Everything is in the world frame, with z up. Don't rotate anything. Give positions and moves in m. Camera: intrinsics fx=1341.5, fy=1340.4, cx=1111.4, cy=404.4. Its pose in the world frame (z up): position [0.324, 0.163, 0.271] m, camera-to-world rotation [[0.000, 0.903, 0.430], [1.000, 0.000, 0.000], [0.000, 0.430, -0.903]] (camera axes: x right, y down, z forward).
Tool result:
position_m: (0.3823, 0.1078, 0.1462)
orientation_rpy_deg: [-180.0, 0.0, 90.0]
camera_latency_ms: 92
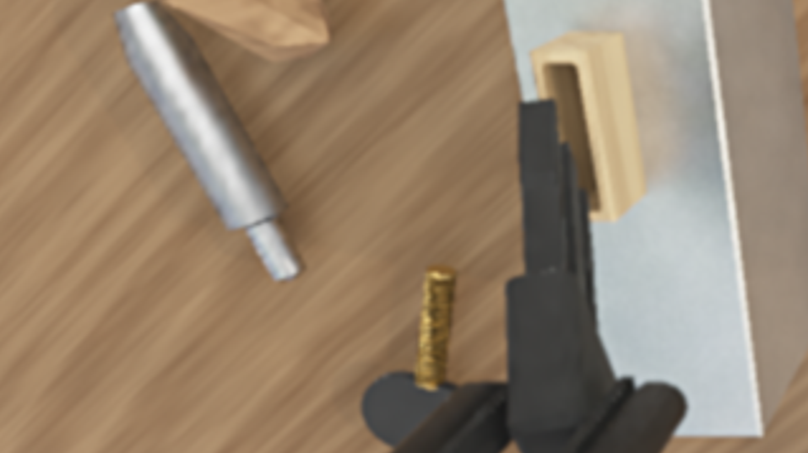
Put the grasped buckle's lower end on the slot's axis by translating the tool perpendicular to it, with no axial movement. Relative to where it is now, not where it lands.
(-0.0001, 0.0001, 0.0000)

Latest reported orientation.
[-180.0, 0.0, 90.0]

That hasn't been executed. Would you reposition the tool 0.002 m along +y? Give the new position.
(0.3823, 0.1098, 0.1462)
